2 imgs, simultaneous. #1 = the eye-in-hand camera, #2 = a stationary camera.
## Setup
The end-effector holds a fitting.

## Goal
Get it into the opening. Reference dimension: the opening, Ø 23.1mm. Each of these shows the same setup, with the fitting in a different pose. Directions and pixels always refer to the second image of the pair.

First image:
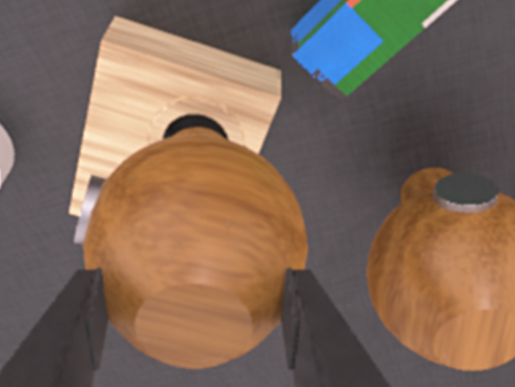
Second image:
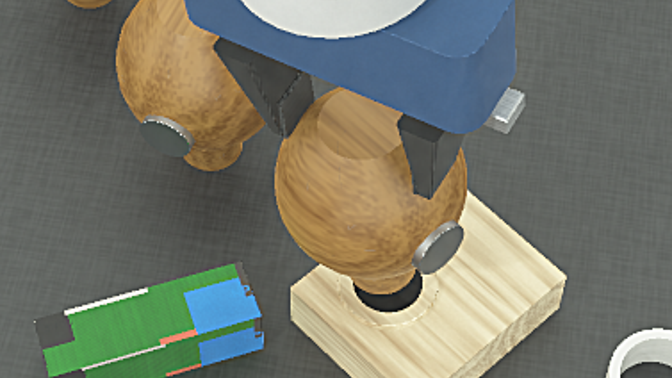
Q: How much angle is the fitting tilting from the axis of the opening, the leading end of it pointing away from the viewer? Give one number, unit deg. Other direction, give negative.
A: 0
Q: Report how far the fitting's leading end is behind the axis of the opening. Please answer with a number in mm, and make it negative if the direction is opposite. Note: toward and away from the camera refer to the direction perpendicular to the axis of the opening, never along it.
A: -0.4
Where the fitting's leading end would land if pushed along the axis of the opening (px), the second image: (381, 282)

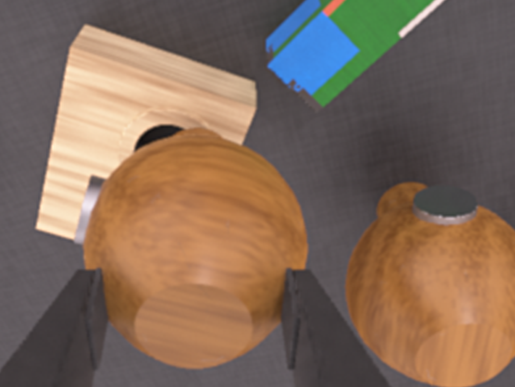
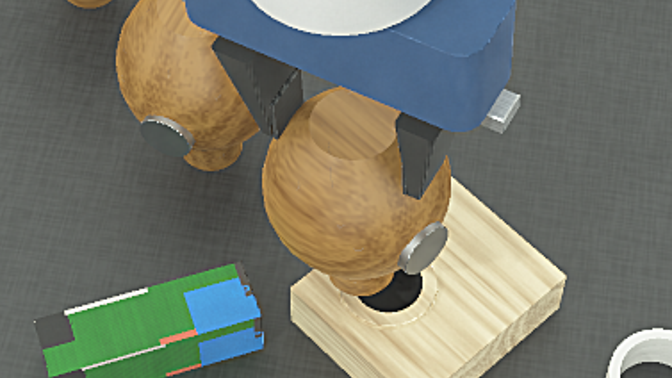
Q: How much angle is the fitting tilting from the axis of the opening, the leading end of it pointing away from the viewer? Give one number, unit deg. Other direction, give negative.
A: -1
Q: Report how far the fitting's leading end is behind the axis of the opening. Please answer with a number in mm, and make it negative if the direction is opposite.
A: +3.6
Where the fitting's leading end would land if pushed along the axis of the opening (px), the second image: (360, 271)

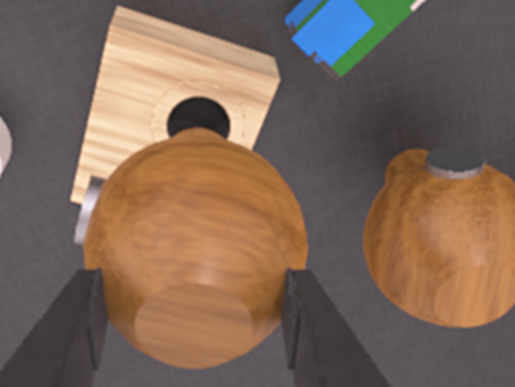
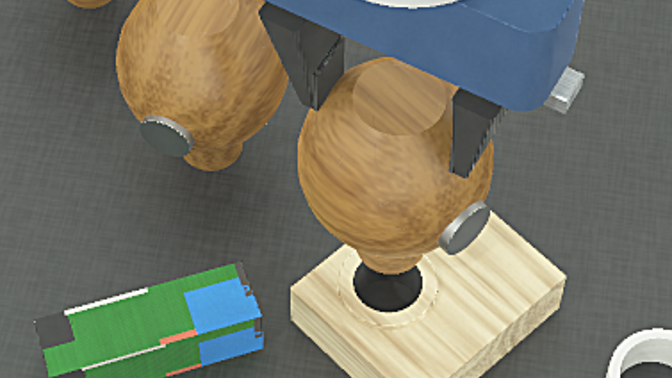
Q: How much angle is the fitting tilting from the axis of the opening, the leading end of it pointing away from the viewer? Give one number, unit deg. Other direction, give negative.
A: 0
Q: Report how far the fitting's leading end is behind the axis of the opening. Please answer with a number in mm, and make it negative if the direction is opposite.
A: 0.0
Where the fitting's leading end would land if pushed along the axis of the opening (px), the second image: (388, 282)

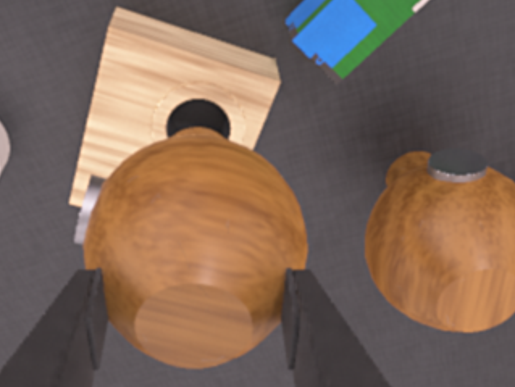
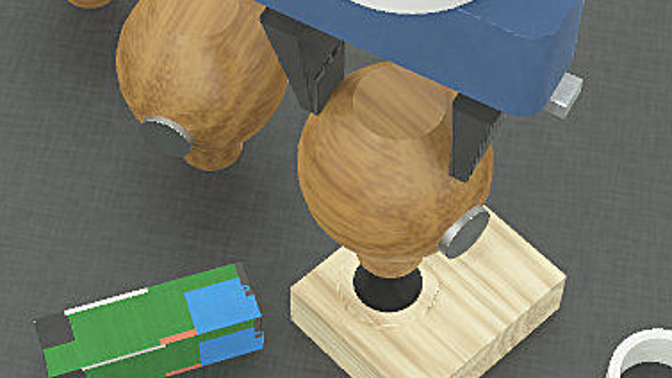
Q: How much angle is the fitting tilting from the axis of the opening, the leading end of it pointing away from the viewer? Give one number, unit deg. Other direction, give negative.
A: 0
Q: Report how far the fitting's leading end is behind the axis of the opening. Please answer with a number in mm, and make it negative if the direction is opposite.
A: 0.0
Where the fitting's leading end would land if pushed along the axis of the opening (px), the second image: (387, 282)

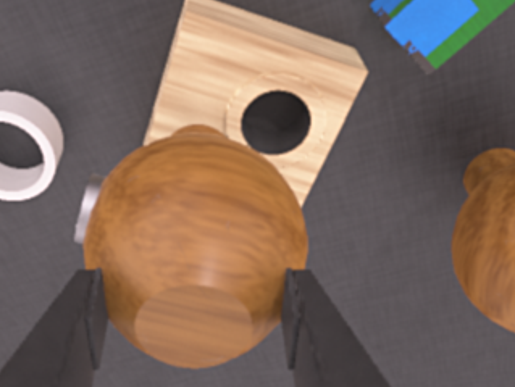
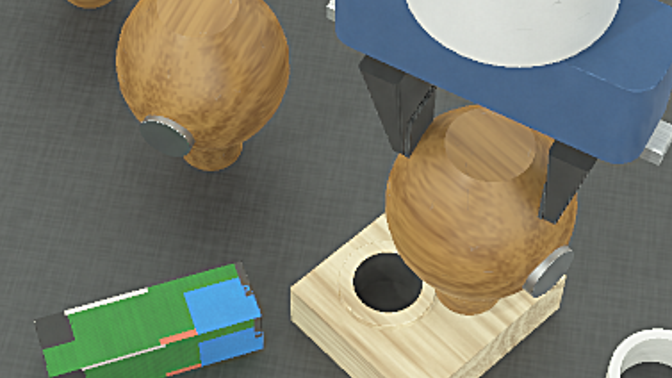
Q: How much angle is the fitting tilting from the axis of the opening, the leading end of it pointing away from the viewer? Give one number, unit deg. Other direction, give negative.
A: -1
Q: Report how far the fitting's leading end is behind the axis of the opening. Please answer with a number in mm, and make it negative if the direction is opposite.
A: -2.7
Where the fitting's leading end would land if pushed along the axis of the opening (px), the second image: (466, 297)

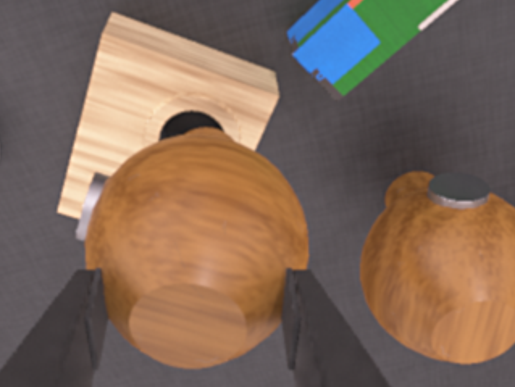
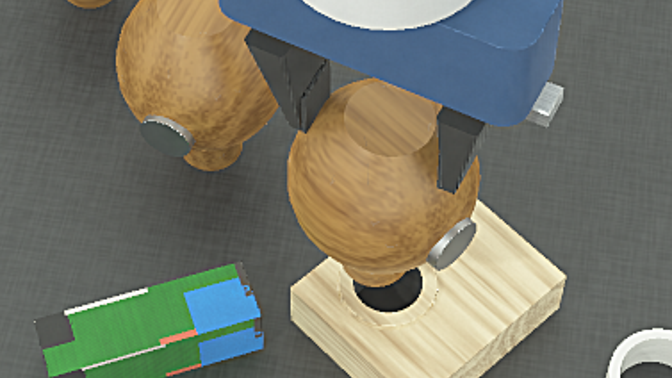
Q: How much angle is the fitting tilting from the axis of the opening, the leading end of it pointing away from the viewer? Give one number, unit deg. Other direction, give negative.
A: +1
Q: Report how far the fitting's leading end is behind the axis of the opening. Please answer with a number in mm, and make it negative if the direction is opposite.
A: +2.0
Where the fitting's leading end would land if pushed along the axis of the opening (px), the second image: (373, 276)
